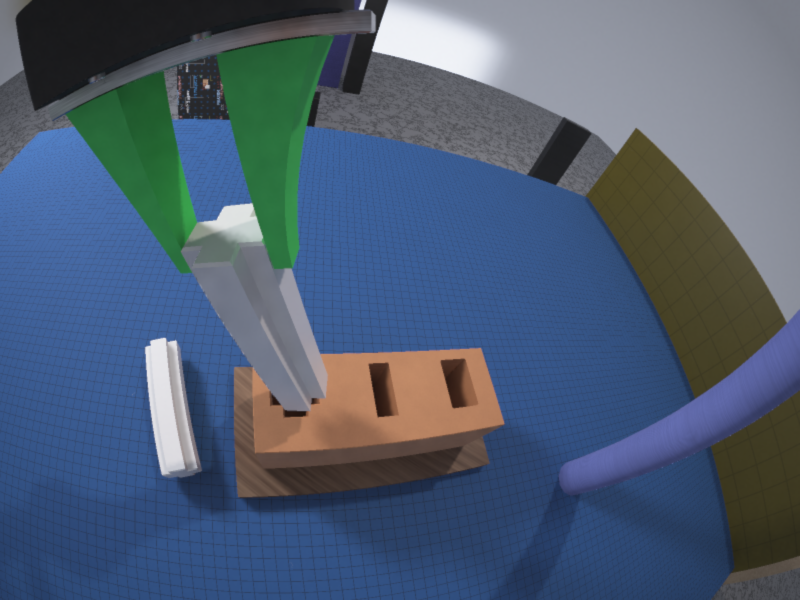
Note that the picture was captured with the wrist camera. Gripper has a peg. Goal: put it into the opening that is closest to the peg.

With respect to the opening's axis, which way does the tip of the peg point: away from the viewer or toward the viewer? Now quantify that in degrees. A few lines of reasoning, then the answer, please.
Tip at [301, 386]
50 mm back along its center line: [279, 345]
If it were straight, that would be at [305, 351]
The difference has a component of 4.3 px away from the viewer
At about 1.73 px/mm, that's 4.3 / 1.73 = 2.5 mm
Its rear end leans asin(2.5 / 50) = 3° that way, so its tip points toward the viewer
Answer: 3° toward

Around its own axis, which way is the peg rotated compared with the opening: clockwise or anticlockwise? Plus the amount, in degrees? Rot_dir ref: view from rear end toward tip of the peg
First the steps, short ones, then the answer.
Across its tip, its midline runs from [277, 385] to [325, 387]
Matched to the opening, that would run from [277, 389] to [325, 383]
So it's rolled about 11° clockwise
Answer: 11° clockwise

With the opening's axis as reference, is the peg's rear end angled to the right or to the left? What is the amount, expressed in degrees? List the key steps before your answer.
Tip at [301, 386]
50 mm back along its center line: [279, 345]
If it were straight, that would be at [305, 351]
The difference has a component of 27.0 px to the left
At about 1.93 px/mm, that's 27.0 / 1.93 = 14.0 mm
Its rear end leans asin(14.0 / 50) = 16° that way, so its tip points to the right
Answer: 16° left

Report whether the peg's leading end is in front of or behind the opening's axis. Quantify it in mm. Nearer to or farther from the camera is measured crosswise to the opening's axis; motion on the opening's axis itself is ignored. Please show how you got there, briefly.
Tip at [301, 386], opening at [295, 393]
Gap along the axis ≈ 25.2 mm
Pushed straight in, it lands at [299, 399]
Its miss has a component of 5.6 px toward the viewer
Scale that way ≈ 1.32 px/mm
Offset = 5.6 / 1.32 = 4.2 mm
Answer: 4.2 mm in front

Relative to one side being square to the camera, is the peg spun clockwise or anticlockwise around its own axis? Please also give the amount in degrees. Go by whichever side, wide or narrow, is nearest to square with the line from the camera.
33° clockwise
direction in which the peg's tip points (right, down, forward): [-0.01, 0.61, 0.79]
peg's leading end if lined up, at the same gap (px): [295, 379]
